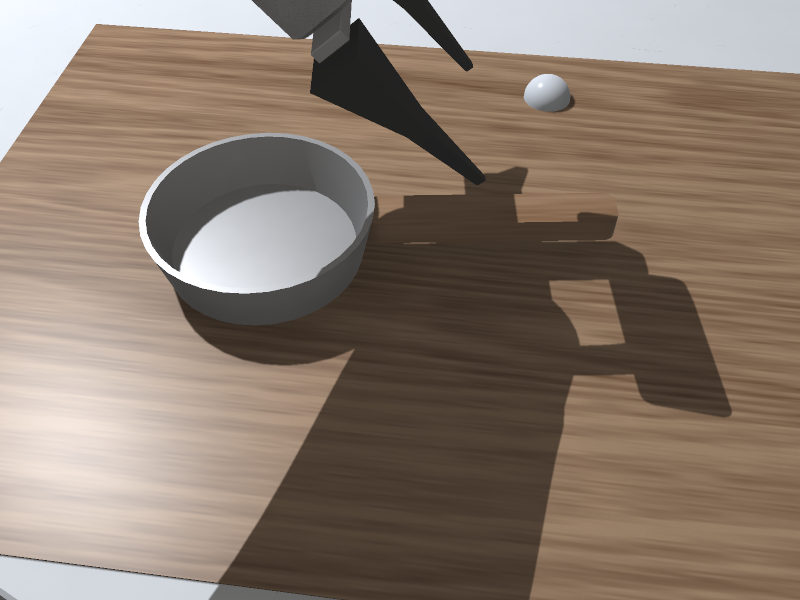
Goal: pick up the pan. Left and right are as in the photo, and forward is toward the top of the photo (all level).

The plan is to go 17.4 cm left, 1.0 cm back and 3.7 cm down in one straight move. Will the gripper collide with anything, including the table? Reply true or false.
true
